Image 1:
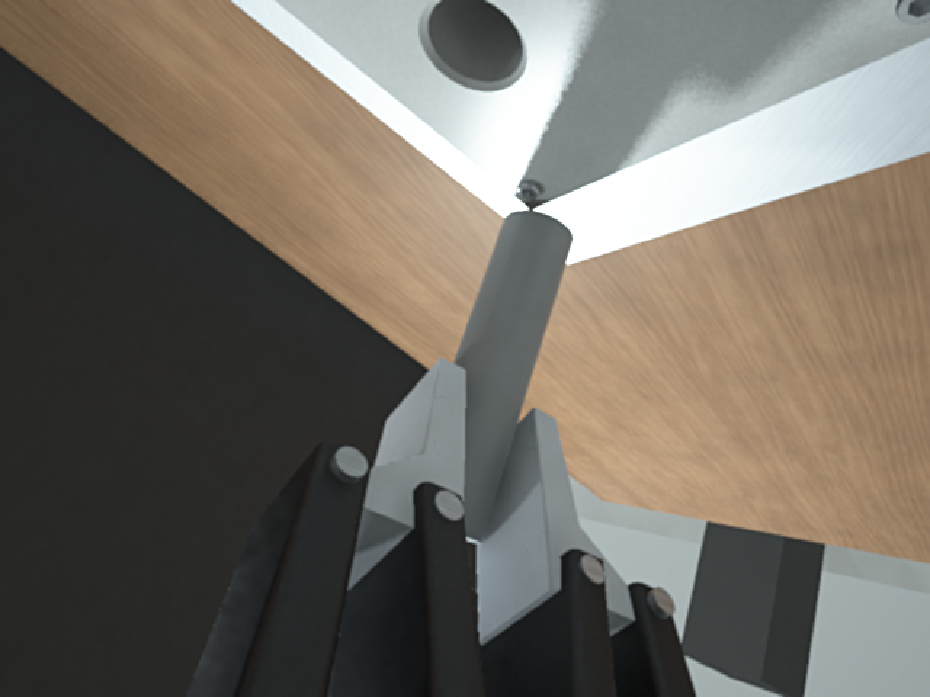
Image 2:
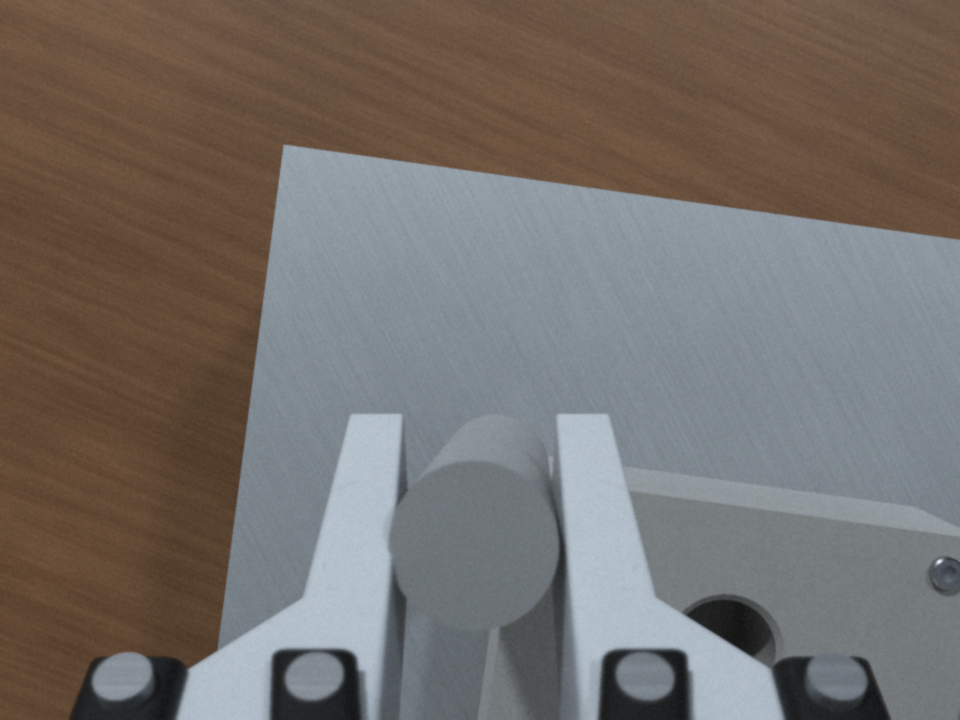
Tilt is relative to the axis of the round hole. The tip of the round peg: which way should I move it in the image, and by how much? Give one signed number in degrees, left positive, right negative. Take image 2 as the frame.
3°
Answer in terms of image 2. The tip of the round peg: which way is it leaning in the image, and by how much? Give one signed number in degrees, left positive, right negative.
-3°
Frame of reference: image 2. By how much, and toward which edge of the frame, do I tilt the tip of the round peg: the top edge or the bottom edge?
2° toward the top edge
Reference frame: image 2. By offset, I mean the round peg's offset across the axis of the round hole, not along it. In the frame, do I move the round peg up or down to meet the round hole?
down
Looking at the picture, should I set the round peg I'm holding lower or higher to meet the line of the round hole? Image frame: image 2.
lower
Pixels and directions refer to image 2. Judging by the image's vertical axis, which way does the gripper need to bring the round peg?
Down
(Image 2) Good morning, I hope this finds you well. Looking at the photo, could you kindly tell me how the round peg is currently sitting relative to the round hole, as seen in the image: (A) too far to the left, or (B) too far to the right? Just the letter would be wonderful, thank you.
A
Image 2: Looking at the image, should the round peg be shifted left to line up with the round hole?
No
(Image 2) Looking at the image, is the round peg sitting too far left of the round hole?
Yes
